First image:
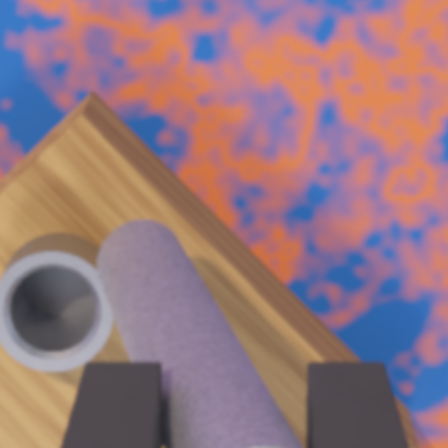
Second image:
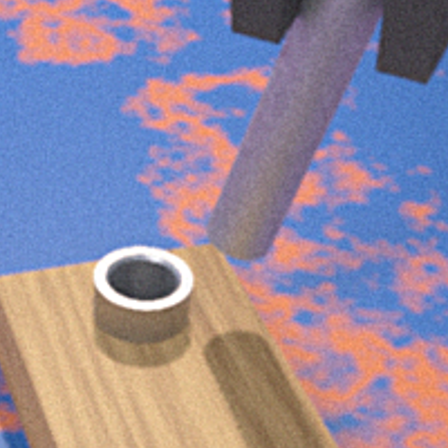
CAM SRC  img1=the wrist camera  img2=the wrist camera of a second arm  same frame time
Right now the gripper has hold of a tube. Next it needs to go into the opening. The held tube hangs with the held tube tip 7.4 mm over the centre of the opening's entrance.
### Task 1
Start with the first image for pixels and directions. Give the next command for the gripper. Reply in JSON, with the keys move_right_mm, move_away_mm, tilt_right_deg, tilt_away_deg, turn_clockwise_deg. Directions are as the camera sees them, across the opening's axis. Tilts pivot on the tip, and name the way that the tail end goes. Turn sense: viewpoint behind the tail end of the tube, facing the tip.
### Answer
{"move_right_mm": -9.7, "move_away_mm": 12.5, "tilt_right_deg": -12, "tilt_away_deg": 4, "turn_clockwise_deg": 0}
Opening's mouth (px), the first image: x=52, y=311
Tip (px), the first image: x=140, y=262
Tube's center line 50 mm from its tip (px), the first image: x=223, y=432
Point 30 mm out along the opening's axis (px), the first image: x=18, y=411
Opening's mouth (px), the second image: x=143, y=277
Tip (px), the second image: x=238, y=236
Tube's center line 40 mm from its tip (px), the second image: x=324, y=45
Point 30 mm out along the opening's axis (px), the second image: x=156, y=129
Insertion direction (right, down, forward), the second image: [0.01, 0.74, 0.67]
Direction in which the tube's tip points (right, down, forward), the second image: [-0.19, 0.65, 0.74]
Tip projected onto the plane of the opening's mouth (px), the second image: x=233, y=270
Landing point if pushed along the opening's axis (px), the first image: x=144, y=243
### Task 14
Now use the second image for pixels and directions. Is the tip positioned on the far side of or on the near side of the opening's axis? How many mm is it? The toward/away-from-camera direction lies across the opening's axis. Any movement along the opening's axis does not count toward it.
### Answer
Far side, 4 mm
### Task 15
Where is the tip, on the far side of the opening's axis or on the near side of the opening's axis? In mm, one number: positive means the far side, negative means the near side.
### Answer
+4
